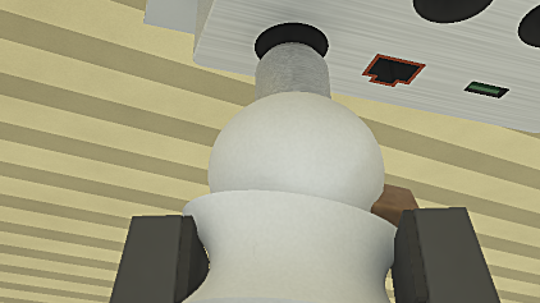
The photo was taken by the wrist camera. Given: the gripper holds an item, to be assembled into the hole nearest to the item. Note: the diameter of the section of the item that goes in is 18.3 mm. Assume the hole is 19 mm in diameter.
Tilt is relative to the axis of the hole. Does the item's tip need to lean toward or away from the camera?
It needs to lean toward the camera.
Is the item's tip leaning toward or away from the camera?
It's leaning away from the camera.
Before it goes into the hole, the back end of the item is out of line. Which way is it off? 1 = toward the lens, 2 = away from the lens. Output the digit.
1
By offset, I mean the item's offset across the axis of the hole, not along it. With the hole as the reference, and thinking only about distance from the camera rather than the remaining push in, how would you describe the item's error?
Further from the camera than the target
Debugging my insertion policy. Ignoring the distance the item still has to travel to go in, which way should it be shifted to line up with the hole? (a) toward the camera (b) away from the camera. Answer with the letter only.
a
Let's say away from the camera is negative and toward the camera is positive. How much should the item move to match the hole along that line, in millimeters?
+2.0 mm
